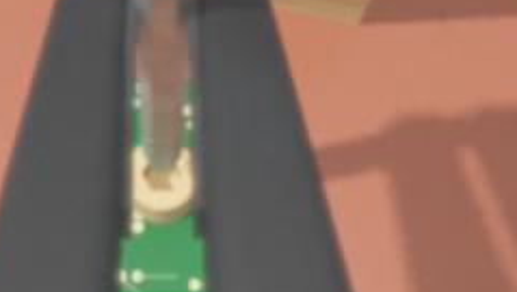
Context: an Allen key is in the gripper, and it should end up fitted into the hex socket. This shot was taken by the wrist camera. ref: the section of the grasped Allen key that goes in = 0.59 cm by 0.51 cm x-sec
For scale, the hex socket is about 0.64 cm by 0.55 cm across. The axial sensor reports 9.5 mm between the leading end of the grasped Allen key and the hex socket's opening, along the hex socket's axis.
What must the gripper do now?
It's lined up and straight, so push it straight in.
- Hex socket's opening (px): (162, 173)
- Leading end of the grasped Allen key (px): (162, 154)
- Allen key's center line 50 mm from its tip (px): (162, 23)
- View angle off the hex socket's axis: 15.9°
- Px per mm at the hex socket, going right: 6.5
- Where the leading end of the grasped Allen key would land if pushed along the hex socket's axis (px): (162, 173)
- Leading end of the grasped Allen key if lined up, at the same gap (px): (162, 155)
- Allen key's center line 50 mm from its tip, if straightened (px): (163, 22)
